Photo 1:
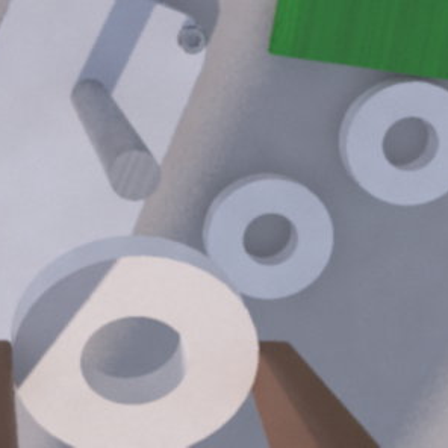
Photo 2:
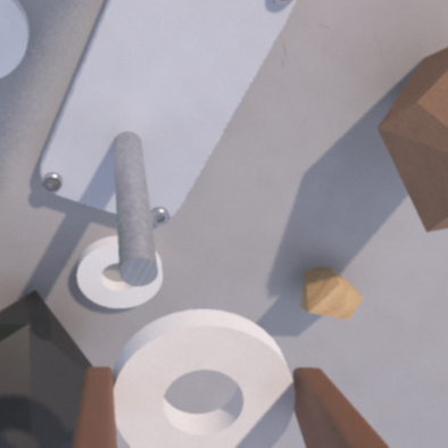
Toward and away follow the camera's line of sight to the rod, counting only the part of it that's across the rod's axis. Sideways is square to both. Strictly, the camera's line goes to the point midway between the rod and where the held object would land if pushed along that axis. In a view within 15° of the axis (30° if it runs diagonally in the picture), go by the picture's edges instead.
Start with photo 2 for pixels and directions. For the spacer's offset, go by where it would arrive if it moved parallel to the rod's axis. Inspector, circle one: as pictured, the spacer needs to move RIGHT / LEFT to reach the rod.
Left
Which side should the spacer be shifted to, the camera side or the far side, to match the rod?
The far side, 8 mm.
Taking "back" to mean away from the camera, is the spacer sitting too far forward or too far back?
too far forward
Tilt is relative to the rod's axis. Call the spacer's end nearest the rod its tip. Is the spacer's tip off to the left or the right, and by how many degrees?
The left, 2°
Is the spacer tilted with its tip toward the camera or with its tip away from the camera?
It's tilted 11° with its tip away from the camera.
